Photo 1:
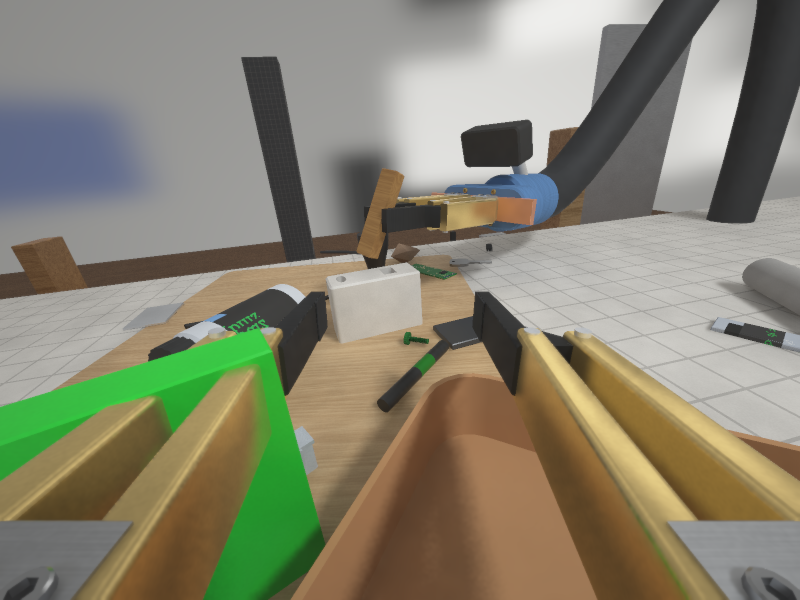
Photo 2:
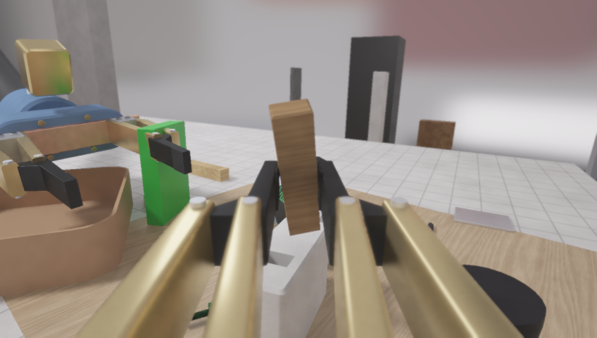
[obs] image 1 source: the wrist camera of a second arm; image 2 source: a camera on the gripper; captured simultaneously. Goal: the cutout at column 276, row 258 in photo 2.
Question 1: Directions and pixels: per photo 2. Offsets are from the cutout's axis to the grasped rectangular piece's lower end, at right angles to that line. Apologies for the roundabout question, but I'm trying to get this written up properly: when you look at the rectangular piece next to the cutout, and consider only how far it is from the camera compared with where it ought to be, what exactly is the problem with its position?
It's too far from the camera

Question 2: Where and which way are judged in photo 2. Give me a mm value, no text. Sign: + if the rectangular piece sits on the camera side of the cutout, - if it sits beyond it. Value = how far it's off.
-9.6

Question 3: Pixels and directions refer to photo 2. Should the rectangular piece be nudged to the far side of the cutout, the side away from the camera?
No

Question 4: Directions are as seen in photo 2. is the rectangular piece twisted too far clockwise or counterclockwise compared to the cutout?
counterclockwise

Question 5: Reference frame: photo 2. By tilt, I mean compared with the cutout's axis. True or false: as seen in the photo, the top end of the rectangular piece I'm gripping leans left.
True

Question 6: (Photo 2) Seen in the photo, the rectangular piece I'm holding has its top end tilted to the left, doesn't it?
Yes

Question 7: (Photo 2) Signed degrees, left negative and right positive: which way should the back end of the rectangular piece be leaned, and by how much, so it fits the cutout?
+6°

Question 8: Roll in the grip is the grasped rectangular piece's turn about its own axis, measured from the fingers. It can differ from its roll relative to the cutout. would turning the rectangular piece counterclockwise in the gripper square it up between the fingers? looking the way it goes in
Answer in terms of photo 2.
no

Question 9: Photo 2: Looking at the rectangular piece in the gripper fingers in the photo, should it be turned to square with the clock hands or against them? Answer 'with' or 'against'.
with

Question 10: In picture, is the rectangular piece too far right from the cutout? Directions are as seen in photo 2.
Yes

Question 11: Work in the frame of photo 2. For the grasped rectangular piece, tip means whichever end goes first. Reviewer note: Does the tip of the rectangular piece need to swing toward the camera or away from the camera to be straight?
The tip needs to swing 25° toward the camera.

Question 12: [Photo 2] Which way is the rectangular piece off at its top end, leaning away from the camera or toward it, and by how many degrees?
Toward the camera, 25°
